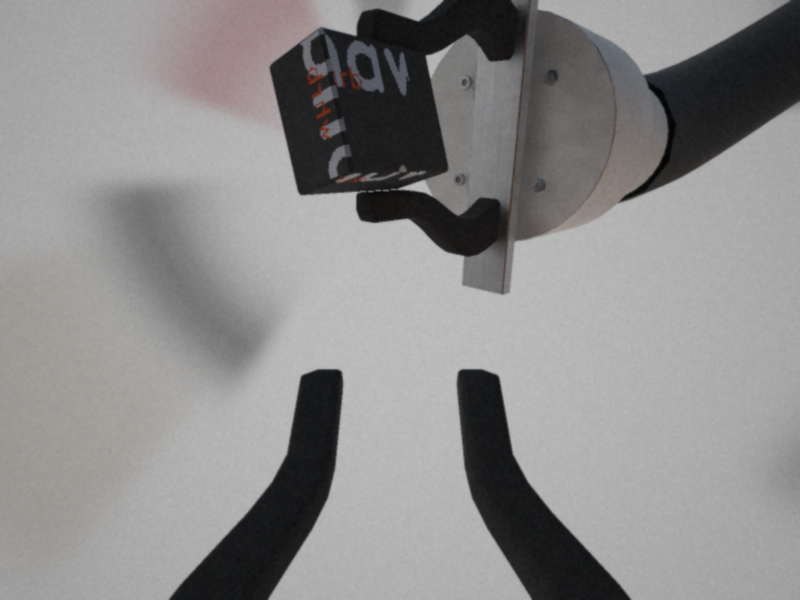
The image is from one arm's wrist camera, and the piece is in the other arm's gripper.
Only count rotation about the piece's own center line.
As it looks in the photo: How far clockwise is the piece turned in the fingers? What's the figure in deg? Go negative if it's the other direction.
-18.5
